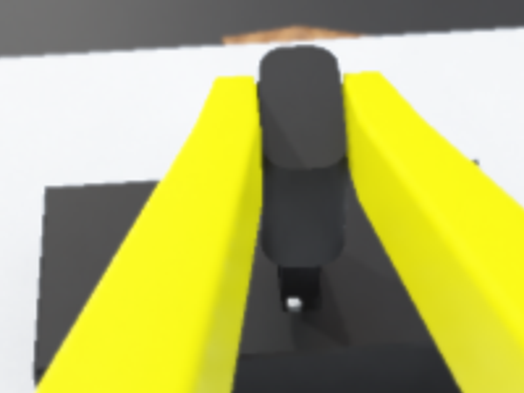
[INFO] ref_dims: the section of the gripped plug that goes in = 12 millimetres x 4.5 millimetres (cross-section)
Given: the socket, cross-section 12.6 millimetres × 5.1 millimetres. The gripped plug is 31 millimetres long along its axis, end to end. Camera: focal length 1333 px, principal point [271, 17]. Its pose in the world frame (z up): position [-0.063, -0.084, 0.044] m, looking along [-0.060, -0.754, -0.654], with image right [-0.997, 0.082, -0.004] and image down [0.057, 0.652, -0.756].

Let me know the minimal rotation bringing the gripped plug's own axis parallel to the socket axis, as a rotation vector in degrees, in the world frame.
[6, 0, 0]
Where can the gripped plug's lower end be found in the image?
[298, 257]
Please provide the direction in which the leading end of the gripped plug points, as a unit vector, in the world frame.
[-0.01, -0.11, -0.99]
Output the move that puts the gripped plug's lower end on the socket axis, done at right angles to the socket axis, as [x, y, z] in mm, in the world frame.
[0.0, -0.3, 0.0]
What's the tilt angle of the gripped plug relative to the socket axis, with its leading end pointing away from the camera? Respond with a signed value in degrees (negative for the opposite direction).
6
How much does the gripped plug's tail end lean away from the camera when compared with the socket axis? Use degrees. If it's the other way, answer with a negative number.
-6
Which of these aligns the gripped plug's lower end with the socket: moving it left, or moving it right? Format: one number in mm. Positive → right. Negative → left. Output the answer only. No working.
0.0
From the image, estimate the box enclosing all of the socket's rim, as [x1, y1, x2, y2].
[273, 231, 323, 312]
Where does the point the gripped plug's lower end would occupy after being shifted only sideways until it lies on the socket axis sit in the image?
[298, 256]
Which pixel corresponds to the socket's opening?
[297, 270]
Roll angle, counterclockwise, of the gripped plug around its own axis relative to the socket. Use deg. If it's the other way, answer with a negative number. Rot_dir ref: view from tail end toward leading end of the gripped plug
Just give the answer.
-2
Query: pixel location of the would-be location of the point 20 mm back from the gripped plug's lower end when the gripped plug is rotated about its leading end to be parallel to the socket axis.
[299, 148]
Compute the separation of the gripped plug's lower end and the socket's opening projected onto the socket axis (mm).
2.9
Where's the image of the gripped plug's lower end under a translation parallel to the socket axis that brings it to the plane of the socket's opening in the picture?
[298, 272]
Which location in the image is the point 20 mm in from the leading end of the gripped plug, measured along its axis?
[300, 162]
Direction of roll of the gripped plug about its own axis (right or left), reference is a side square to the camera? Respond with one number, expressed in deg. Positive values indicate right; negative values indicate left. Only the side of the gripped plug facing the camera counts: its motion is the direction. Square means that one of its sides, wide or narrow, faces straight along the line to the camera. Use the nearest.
4
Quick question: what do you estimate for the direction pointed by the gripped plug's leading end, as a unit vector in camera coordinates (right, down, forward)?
[0.00, 0.68, 0.73]
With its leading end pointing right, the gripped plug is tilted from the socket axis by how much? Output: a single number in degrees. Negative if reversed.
0
